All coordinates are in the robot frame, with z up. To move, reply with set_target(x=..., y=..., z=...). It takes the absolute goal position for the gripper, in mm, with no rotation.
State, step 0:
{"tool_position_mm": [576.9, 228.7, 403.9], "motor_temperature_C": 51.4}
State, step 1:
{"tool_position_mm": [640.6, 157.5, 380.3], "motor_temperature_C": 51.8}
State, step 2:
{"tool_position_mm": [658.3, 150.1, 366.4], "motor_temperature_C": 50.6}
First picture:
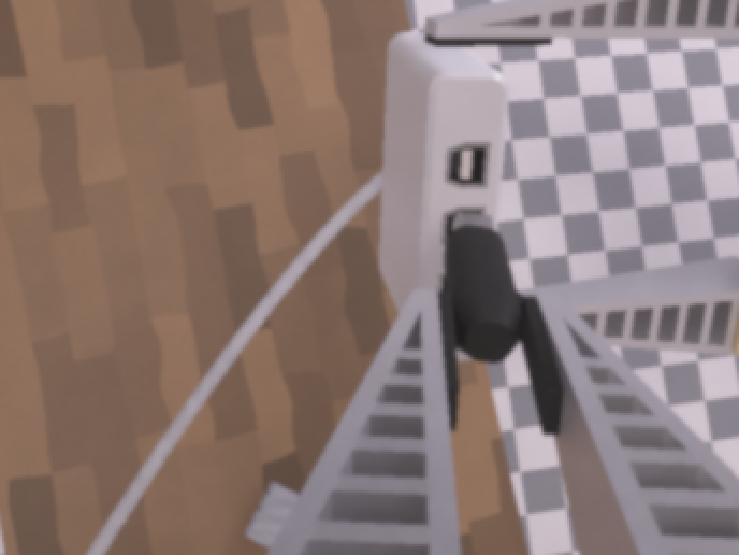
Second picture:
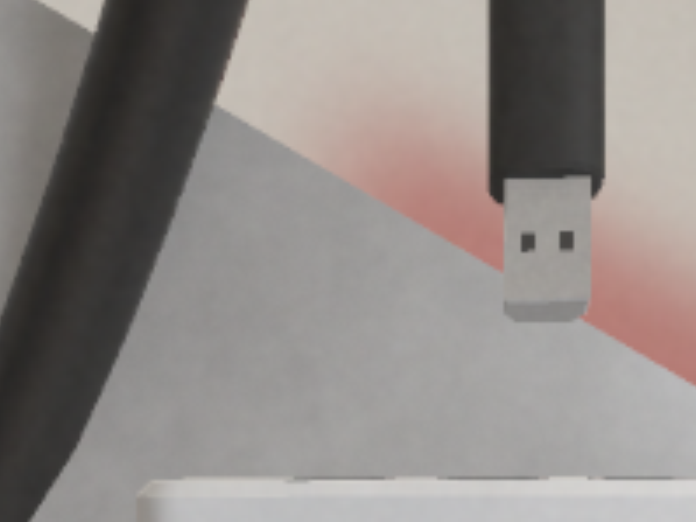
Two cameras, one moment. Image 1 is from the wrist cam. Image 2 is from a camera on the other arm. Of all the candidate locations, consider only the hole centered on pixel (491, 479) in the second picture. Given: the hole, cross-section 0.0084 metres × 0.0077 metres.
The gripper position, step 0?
[576.9, 228.7, 403.9]

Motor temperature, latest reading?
50.6 C
